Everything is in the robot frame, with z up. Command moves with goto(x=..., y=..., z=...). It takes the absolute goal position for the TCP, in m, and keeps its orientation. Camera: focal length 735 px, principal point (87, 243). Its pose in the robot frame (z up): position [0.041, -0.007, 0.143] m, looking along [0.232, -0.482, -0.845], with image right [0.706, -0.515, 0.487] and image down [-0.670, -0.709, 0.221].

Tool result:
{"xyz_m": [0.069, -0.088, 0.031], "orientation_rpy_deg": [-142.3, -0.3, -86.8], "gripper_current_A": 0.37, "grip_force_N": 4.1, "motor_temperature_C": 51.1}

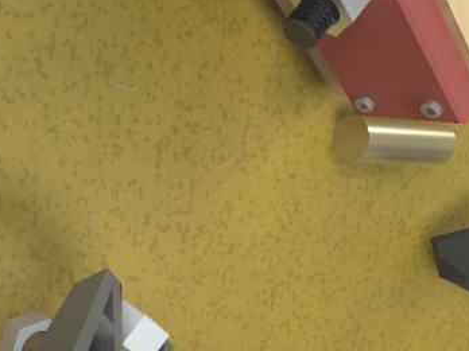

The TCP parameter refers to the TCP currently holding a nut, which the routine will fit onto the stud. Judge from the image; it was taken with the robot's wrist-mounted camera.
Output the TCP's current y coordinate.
-0.088 m
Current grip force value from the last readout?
4.1 N
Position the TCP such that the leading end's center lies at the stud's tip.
goto(x=0.130, y=-0.070, z=0.028)
